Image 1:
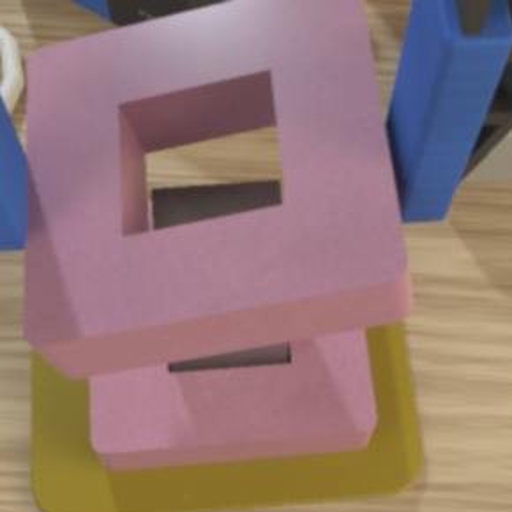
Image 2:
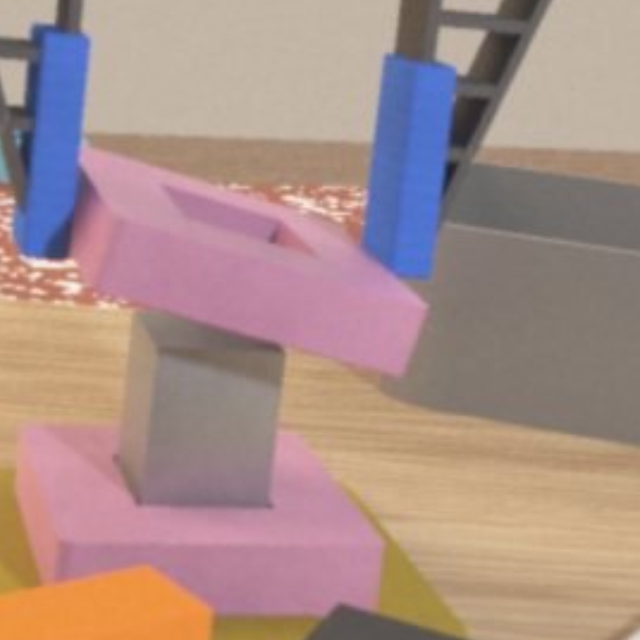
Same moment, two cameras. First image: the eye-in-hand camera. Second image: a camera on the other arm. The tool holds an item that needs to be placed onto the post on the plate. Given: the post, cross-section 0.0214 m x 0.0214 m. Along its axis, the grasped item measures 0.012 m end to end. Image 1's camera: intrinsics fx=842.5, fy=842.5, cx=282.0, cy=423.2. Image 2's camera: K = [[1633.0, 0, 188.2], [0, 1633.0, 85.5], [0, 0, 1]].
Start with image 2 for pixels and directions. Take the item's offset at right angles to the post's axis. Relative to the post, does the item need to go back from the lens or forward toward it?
Back from the lens, 2.1 mm.

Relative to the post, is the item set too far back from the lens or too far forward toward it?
Too far forward toward the lens, 2.1 mm.

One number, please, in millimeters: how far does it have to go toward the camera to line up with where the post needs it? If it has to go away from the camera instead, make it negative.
-2.1 mm

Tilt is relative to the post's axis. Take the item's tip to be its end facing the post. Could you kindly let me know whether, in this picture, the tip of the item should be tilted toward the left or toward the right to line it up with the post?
The tip should be tilted toward the right.

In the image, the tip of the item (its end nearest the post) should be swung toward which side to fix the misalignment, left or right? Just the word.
right
